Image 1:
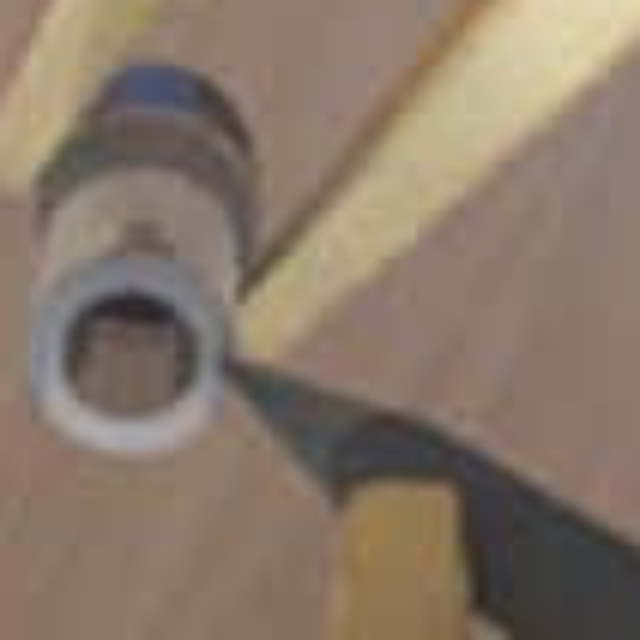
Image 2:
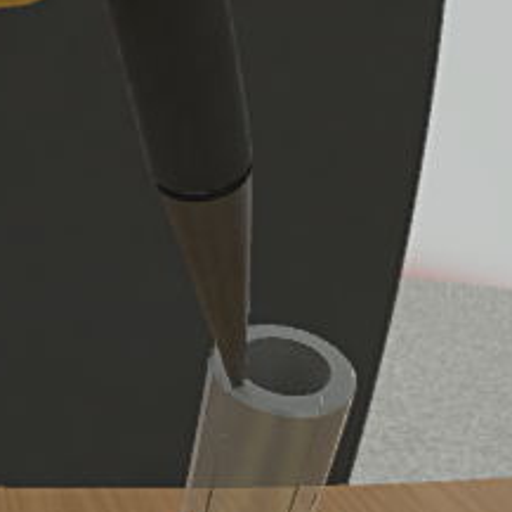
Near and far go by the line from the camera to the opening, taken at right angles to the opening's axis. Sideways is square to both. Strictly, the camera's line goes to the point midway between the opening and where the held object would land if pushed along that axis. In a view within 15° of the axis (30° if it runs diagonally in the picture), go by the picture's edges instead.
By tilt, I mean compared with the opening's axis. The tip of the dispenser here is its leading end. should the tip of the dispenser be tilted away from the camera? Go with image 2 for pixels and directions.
no

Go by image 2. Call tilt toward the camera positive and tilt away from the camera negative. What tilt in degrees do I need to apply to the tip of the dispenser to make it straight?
+18°

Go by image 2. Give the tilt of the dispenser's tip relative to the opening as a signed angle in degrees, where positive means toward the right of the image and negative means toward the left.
+11°

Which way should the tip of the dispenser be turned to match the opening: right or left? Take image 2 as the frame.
Left

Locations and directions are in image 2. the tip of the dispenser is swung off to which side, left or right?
right

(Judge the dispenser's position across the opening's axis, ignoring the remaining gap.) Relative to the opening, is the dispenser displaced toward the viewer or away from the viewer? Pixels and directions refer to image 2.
Toward the viewer

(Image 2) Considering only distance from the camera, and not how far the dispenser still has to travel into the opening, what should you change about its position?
Move it farther from the camera

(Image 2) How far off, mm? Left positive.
4.1 mm
